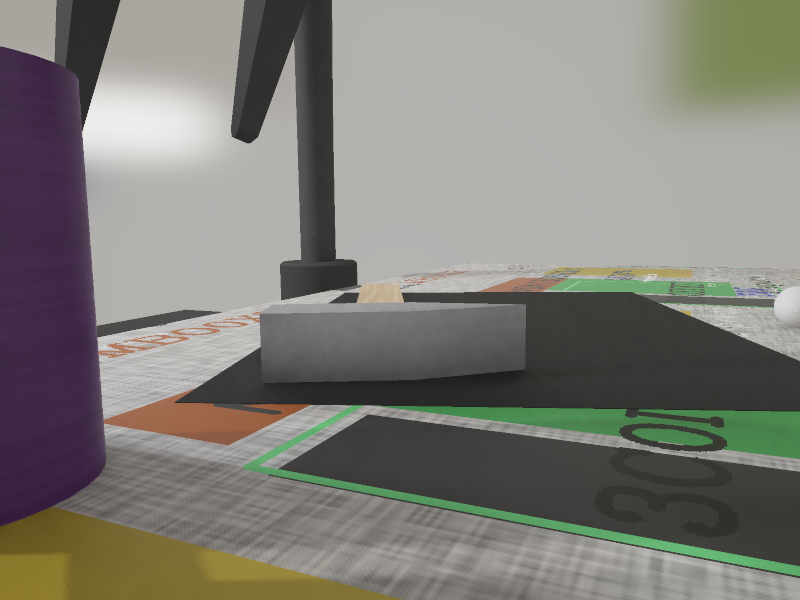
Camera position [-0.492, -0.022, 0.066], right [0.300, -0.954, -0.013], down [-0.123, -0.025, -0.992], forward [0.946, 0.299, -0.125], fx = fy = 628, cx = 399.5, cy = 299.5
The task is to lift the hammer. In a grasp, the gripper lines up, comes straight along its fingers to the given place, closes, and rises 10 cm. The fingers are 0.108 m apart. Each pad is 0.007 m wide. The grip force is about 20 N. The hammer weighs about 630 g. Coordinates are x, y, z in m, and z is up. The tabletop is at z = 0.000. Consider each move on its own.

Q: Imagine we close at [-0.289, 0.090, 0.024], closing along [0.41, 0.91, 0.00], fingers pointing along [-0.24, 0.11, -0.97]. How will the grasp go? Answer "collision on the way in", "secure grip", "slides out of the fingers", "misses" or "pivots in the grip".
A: misses

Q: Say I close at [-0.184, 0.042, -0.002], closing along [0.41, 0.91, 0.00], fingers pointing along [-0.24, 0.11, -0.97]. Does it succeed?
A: No.
